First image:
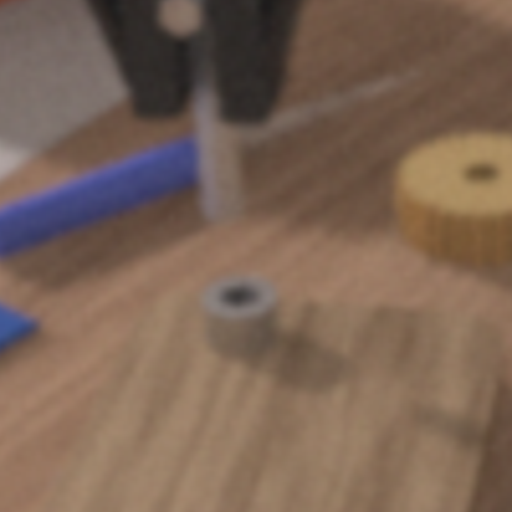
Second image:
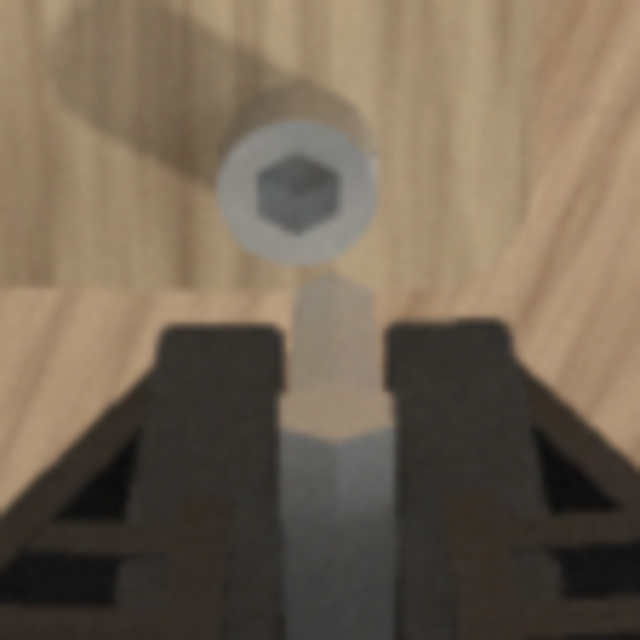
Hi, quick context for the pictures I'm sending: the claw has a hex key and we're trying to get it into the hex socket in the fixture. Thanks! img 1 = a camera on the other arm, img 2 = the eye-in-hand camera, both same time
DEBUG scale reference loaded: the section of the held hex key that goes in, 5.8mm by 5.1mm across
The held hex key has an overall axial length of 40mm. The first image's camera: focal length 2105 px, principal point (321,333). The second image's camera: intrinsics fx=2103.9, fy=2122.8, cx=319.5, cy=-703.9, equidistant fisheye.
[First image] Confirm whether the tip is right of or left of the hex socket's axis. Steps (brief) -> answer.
Tip at (223,215), hex socket at (239,296)
Gap along the axis ≈ 11.6 mm
Pushed straight in, it lands at (229,283)
Its miss has a component of 9.3 px left
Scale that way ≈ 6.89 px/mm
Offset = 9.3 / 6.89 = 1.3 mm
Final answer: Left

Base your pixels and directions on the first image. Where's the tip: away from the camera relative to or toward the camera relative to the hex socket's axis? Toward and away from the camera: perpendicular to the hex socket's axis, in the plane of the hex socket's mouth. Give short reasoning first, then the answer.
The first image: tip at (223,215), hex socket at (239,296)
The second image: tip at (333,308), hex socket at (297,194)
Let g be the gap along the axis, d the offset away from the first image's camera, and s the offset to the right in the first image
s ≈ -1.4 mm
In the first image it looks 11.7 mm out along the axis: 0.84 g + 0.54 d = 11.7
In the second image it looks 7.4 mm out along the axis: 0.39 g + 0.88 d + 0.28 s = 7.4
Solving: g = 11.5 mm, d = 3.8 mm
Final answer: Away
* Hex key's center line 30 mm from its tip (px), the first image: (208,23)
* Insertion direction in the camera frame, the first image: [0.04, 0.83, 0.56]
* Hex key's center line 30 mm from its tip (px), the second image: (338,560)
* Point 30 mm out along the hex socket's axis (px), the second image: (293,402)
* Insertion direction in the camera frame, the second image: [0.00, 0.02, 1.00]
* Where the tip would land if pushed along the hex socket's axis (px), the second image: (332,235)

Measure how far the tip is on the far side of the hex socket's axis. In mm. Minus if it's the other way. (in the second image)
3.2
